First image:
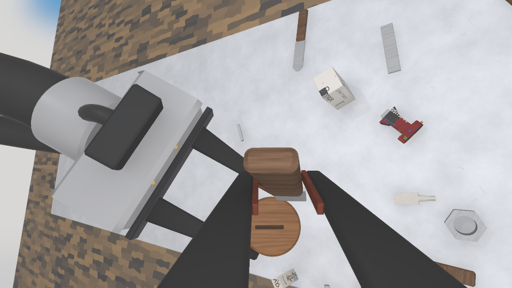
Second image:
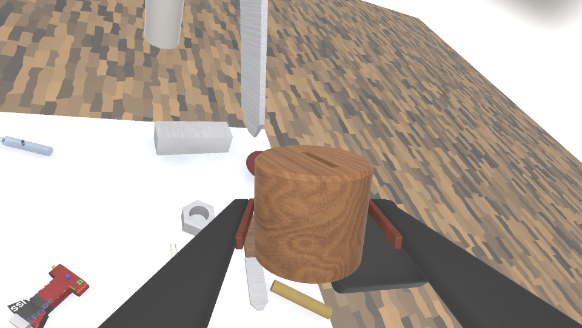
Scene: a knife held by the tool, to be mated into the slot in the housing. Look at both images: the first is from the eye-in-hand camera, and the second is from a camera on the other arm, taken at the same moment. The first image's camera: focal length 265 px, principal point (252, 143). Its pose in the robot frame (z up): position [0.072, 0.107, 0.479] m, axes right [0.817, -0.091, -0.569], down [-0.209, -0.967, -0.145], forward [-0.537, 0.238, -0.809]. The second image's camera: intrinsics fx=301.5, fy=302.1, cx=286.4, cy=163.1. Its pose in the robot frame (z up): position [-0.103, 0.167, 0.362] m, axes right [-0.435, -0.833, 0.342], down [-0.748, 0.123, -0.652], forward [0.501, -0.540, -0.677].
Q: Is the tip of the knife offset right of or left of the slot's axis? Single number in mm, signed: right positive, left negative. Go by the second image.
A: -27
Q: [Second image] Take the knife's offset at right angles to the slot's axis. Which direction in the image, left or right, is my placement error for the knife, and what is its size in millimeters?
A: Left, 27 mm
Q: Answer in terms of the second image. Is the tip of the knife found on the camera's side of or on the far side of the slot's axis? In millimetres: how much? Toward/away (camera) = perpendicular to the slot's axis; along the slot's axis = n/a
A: Far side, 6 mm
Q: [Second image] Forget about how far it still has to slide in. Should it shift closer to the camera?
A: Yes
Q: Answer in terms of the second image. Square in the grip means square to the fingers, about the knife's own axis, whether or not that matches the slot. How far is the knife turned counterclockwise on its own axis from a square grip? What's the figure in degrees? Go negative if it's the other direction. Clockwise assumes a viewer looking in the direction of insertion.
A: -3
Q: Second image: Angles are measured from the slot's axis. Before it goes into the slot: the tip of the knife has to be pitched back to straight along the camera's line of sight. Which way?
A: Toward the lens
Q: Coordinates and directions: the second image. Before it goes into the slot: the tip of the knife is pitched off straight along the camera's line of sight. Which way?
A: Away from the lens
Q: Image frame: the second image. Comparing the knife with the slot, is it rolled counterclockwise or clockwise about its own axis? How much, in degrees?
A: Clockwise, 3 degrees
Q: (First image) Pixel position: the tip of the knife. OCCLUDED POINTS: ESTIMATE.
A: (292, 200)
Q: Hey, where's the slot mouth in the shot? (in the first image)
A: (269, 227)
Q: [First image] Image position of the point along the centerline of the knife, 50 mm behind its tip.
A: (288, 192)
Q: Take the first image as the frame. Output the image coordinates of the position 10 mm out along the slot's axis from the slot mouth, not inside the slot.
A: (269, 228)
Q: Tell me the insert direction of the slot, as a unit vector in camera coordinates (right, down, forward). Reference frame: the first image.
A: [0.03, 0.24, 0.97]
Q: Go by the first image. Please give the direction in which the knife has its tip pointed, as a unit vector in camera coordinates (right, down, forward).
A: [0.20, 0.31, 0.93]
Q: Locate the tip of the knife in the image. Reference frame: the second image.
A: (252, 134)
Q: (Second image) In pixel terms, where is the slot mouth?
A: (318, 159)
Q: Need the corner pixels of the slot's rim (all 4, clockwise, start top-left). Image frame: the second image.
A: (300, 152), (306, 151), (339, 166), (332, 167)
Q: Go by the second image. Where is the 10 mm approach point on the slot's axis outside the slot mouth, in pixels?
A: (320, 134)
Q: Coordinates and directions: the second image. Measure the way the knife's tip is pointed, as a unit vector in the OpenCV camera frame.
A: [-0.06, 0.88, 0.47]
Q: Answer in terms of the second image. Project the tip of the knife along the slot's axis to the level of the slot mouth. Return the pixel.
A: (251, 151)
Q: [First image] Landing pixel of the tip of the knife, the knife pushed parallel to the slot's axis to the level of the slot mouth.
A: (291, 200)
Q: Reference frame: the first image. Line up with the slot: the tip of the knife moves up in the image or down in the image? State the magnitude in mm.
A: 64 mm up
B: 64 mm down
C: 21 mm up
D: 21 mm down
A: D
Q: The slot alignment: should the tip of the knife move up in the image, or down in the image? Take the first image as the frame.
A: Down
